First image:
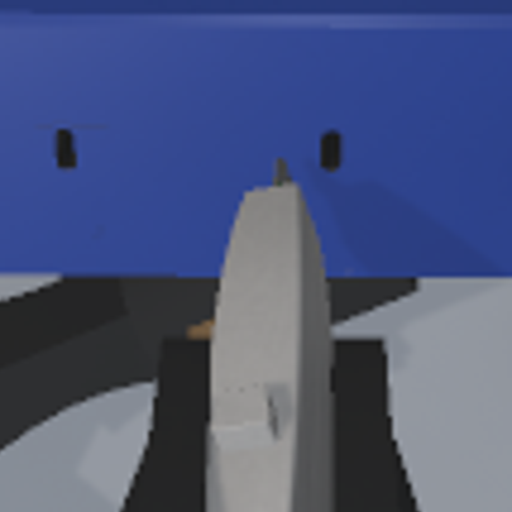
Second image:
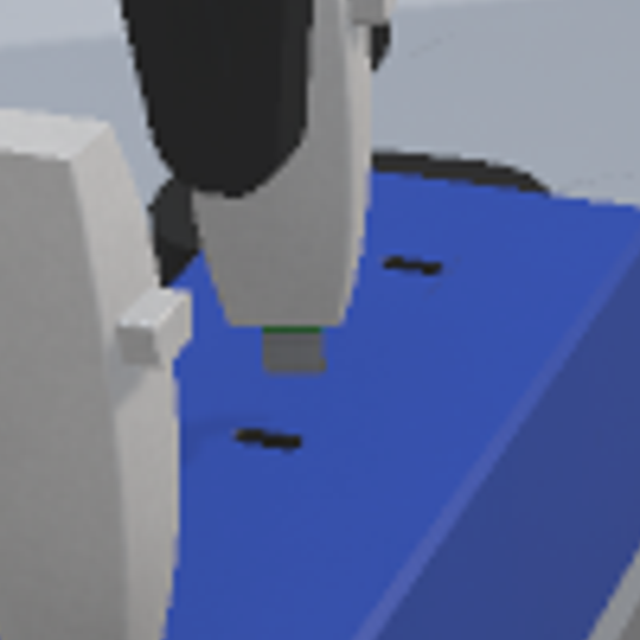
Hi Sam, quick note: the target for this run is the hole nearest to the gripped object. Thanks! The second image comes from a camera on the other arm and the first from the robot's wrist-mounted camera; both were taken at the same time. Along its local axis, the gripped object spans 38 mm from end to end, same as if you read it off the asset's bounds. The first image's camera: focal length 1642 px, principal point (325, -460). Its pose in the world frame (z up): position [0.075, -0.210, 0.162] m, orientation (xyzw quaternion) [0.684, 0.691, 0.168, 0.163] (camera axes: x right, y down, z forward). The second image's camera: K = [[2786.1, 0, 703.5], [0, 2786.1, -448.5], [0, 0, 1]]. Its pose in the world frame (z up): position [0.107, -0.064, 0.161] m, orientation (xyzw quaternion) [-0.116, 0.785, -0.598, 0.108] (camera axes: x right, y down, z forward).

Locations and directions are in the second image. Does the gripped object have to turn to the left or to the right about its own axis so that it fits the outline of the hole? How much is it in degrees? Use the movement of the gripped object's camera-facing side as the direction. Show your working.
Across its tip, its midline runs from (264, 370) to (324, 371)
Matched to the hole, that would run from (267, 366) to (322, 375)
So it's rolled about 15° to the right
=> Left, 15°
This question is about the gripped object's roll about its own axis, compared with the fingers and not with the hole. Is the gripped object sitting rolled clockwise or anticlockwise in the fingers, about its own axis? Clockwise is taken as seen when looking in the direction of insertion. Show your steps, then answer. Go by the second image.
Across its tip, its midline runs from (264, 370) to (324, 371)
Square in the fingers, that would run from (267, 366) to (322, 375)
So it's rolled about 15° anticlockwise
=> Anticlockwise
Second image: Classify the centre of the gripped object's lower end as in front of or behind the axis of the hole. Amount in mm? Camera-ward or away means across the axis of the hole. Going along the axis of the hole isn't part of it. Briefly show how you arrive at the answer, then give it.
The second image: tip at (294, 371), hole at (268, 439)
The first image: tip at (284, 174), hole at (331, 151)
Let g be the gap along the axis, d the offset away from the second image's camera, and s the offset to the right in the second image
s ≈ 2.1 mm
In the second image it looks 4.1 mm out along the axis: 0.85 g + 0.53 d = 4.1
In the first image it looks -4.0 mm across the axis (right is positive): -0.88 d - 0.47 s = -4.0
Solving: g = 2.7 mm, d = 3.4 mm
=> Behind, 3.4 mm
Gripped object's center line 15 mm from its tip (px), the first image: (277, 327)
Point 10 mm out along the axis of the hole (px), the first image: (332, 246)
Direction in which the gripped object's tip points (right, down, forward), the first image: [0.02, -0.45, 0.89]
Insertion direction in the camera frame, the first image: [-0.01, -0.45, 0.89]
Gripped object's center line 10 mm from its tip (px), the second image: (285, 235)
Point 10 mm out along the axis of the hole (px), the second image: (257, 303)
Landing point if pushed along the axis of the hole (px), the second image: (297, 406)
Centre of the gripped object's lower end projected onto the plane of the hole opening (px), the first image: (285, 149)
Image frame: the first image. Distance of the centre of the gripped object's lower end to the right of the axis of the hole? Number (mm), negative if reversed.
-4.0
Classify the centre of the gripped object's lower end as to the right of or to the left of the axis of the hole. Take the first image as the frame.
Left
